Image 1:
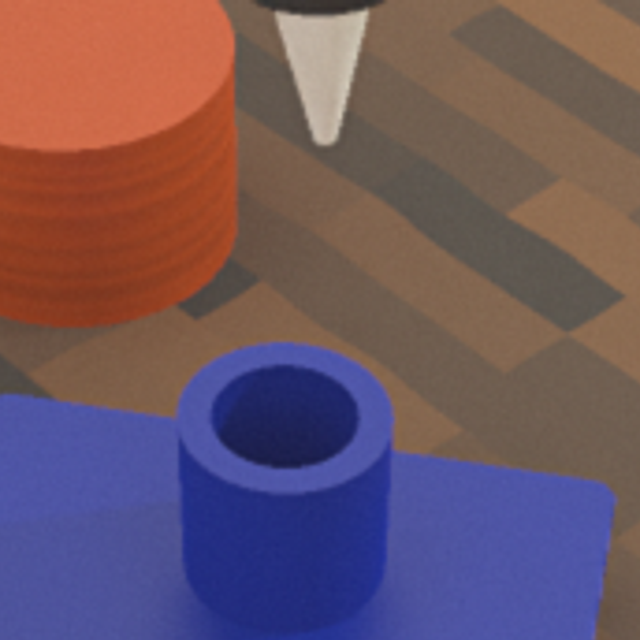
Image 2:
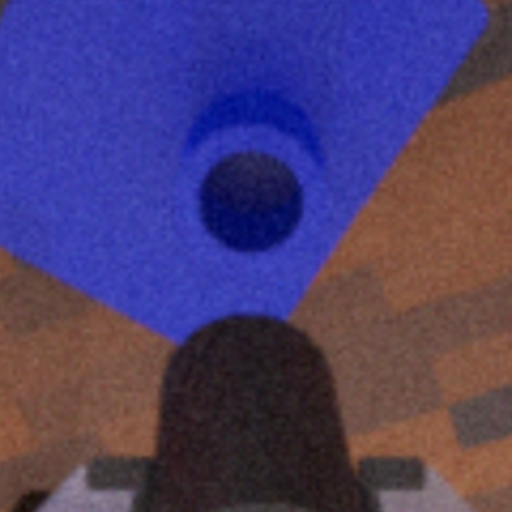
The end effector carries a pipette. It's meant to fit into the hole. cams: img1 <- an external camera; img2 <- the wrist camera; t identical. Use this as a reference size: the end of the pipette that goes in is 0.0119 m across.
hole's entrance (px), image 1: (285, 416)
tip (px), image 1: (325, 137)
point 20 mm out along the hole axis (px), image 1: (286, 281)
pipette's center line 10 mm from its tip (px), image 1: (322, 53)
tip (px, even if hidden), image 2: (243, 324)
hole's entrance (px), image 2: (250, 203)
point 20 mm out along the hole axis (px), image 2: (247, 247)
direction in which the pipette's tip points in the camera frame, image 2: [-0.04, -0.51, 0.86]
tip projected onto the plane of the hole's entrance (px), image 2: (249, 228)
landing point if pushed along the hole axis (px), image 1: (320, 409)
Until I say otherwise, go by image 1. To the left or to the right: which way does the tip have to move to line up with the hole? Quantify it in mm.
left, 4 mm
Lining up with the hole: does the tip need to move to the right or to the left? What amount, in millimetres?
left, 4 mm
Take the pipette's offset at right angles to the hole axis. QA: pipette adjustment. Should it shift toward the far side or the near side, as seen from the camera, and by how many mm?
Near side, 1 mm
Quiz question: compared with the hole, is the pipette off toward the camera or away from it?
Away from it
